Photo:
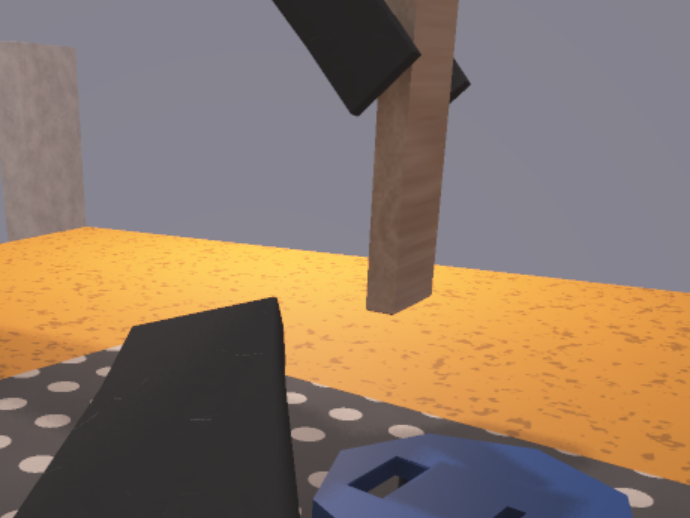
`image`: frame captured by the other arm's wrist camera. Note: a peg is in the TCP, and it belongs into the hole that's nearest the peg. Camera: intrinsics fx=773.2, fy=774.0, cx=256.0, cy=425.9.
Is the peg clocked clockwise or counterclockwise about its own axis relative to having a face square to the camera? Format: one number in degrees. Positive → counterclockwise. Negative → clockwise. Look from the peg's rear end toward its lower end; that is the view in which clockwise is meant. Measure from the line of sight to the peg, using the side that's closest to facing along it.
-25
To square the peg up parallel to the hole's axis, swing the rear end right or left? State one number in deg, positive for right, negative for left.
1
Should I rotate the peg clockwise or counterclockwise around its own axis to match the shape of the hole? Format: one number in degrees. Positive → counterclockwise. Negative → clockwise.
-5
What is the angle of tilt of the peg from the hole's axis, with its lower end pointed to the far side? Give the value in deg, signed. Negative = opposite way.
2
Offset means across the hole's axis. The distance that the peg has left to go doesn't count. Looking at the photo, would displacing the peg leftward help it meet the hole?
No
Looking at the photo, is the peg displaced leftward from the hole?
Yes
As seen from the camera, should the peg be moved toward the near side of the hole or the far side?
near
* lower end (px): (399, 303)
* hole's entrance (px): (389, 475)
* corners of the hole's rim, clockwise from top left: (348, 484), (396, 456), (428, 467), (381, 497)
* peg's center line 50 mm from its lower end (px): (411, 140)
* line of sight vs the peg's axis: 75 deg
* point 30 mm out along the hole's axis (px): (398, 394)
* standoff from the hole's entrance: 0.0589 m
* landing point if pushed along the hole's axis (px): (383, 466)
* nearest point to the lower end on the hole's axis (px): (406, 309)
